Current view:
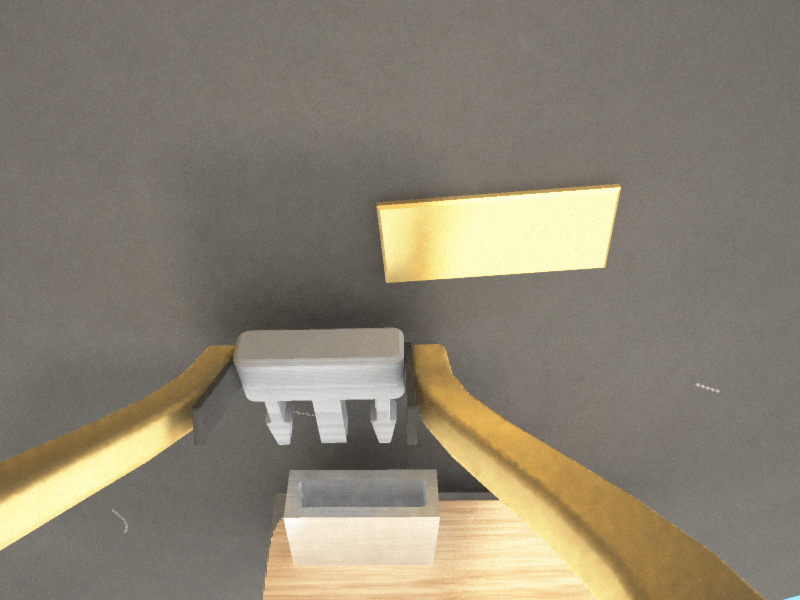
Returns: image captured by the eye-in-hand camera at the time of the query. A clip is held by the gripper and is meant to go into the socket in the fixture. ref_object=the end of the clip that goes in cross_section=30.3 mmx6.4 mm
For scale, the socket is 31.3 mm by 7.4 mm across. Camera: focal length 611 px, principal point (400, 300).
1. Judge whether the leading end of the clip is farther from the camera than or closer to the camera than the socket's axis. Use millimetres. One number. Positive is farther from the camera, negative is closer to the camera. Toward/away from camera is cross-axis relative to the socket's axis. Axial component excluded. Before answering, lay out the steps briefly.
Leading end at (335, 432), socket at (362, 492)
Gap along the axis ≈ 9.4 mm
Pushed straight in, it lands at (336, 453)
Its miss has a component of 41.2 px farther from the camera
Scale that way ≈ 3.57 px/mm
Offset = 41.2 / 3.57 = 11.5 mm
Answer: +11.5
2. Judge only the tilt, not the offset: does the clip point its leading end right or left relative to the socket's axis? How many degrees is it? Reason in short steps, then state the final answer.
Leading end at (335, 432)
30 mm back along its center line: (321, 357)
If it were straight, that would be at (328, 348)
The difference has a component of 7.4 px left
At about 4.81 px/mm, that's 7.4 / 4.81 = 1.5 mm
Its rear end leans asin(1.5 / 30) = 3° that way, so its leading end points right
Answer: right, 3°
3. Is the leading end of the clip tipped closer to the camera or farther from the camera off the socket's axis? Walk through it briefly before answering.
If it were straight, the clip would be seen about 35° from end-on
It's seen about 31° from end-on
Its rear end leans 35 - 31 = 4° closer to the camera, so its leading end points farther from the camera
Answer: farther
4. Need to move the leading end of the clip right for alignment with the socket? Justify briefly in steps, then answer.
Leading end at (335, 432), socket at (362, 492)
Gap along the axis ≈ 9.4 mm
Pushed straight in, it lands at (336, 453)
Its miss has a component of 23.7 px left
Scale that way ≈ 4.05 px/mm
Offset = 23.7 / 4.05 = 5.9 mm
Answer: yes
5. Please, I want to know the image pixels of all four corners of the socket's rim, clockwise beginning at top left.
(299, 479), (426, 479), (428, 506), (296, 507)
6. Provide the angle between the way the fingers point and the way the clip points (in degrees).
56°
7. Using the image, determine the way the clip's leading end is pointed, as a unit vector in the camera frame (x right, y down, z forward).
[0.02, 0.67, 0.74]
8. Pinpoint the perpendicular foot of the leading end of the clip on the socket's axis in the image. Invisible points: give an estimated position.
(362, 471)
